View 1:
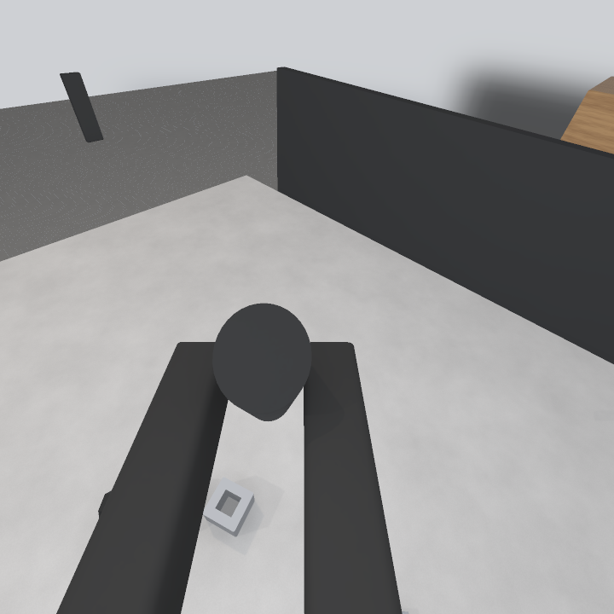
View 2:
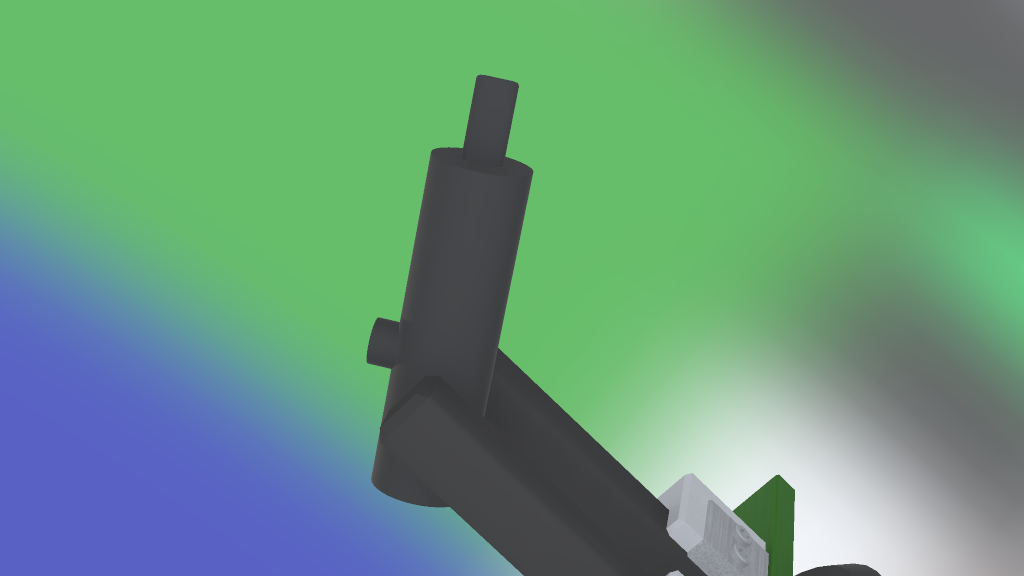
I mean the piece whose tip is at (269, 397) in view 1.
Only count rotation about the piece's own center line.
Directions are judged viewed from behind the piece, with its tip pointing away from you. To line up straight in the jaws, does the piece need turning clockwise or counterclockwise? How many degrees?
0°
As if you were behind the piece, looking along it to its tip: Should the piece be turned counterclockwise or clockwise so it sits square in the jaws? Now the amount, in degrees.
0°
